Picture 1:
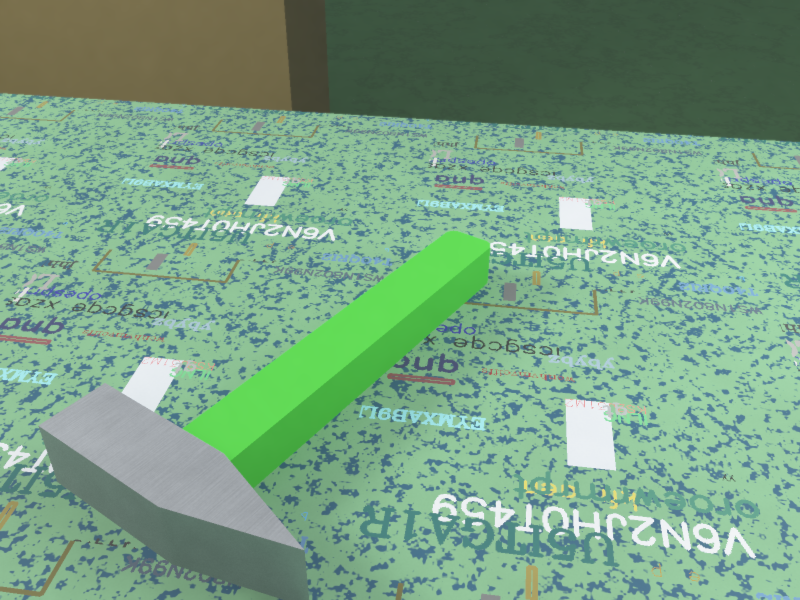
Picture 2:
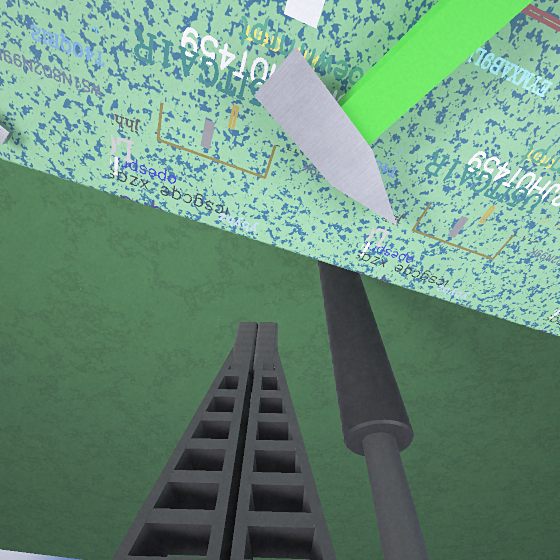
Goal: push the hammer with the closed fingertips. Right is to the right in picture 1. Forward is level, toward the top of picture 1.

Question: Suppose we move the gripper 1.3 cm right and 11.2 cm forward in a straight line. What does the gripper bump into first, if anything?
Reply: Nothing
